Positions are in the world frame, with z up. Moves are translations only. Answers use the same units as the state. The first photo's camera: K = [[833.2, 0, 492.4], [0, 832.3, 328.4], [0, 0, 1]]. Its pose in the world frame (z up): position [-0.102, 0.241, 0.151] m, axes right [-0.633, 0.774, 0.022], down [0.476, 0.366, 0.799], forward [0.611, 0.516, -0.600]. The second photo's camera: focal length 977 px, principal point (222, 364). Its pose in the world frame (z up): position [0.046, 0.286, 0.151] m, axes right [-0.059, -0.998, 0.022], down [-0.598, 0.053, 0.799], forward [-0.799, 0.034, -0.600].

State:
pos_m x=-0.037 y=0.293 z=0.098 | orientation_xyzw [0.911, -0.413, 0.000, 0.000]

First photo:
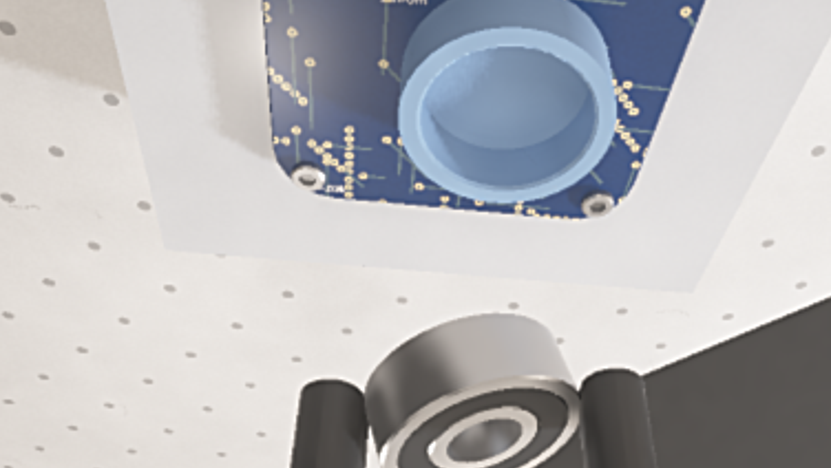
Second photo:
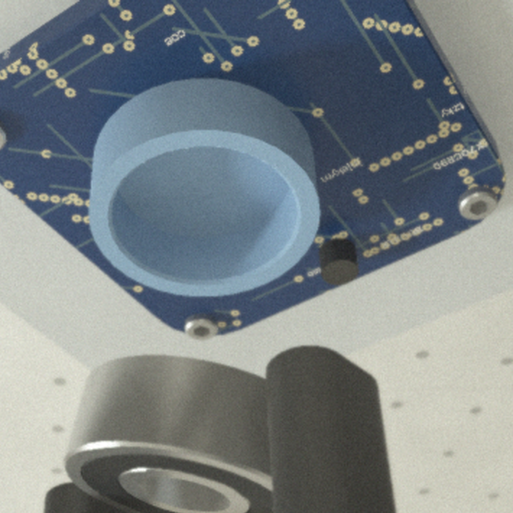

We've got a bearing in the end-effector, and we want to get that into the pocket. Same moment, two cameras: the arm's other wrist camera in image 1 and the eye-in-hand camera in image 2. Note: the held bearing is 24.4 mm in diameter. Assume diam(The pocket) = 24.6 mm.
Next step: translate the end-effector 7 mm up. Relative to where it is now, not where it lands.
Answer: x=0.000 y=0.000 z=0.007
